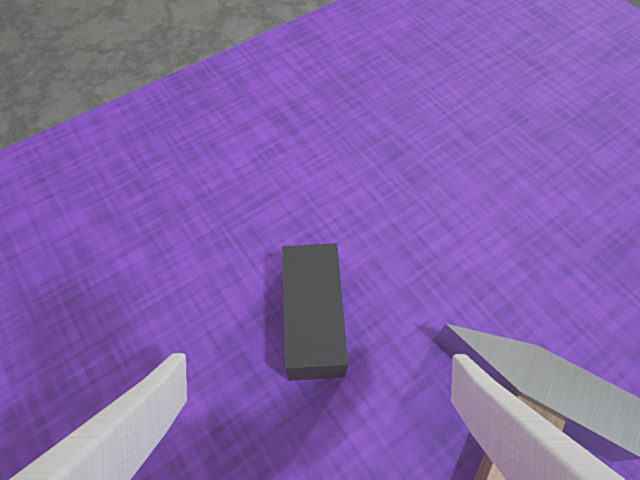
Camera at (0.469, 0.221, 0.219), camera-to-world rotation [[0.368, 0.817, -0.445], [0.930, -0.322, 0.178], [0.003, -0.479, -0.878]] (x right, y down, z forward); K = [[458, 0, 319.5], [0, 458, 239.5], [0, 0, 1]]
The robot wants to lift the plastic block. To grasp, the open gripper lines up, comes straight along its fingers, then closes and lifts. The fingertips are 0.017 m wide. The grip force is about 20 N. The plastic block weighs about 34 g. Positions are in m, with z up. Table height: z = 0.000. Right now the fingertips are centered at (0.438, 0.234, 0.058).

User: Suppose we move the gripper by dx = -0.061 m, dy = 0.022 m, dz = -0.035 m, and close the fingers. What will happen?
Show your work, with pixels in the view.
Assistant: Open fingertips: (219, 254) and (410, 255)
Their height above the table: 0.024 m
Way in: clear.
The fingers overlap it by 0.007 m from their tips.
Width at the pads: 0.026 m
Once gripped, the pads press on it head-on.
Weight: about 34 g
Center of mass: (313, 310)
The pads can hold that.
Answer: It's held firmly, and lifts cleanly.

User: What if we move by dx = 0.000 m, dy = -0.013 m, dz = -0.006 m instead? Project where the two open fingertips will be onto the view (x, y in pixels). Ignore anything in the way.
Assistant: (152, 395) and (413, 396)

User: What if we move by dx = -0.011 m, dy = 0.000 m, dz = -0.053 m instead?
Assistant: (210, 380) and (409, 380)
